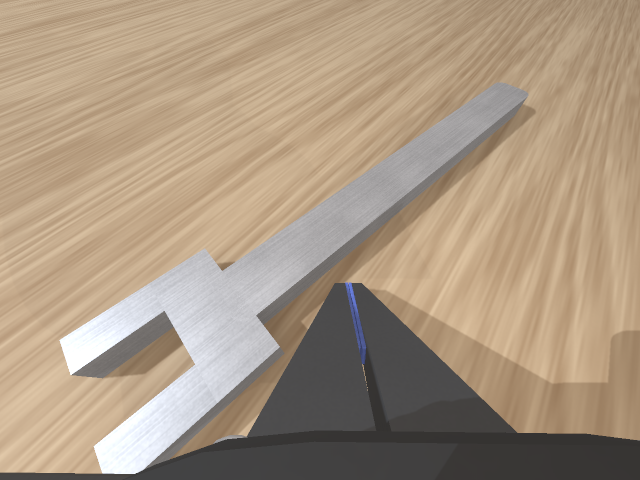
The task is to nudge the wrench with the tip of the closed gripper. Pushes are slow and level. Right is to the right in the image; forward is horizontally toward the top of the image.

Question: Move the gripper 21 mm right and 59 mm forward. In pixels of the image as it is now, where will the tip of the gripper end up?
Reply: (382, 174)

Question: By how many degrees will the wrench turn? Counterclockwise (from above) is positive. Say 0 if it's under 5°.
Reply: 0
